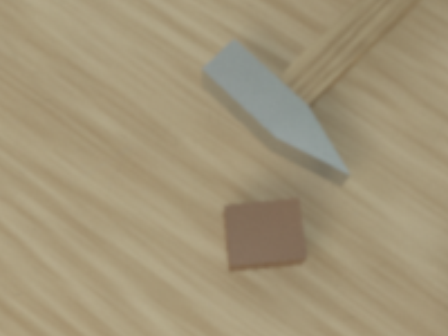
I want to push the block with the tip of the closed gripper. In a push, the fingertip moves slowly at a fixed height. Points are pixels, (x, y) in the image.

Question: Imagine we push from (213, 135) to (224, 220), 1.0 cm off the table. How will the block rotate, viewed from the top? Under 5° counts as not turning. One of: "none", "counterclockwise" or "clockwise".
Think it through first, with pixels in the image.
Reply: In the image, it goes mostly down.
The center of mass is at (263, 235).
The push's line passes left of the center of mass.
Pushing down, left of the center of mass, turns it counterclockwise.
Answer: counterclockwise
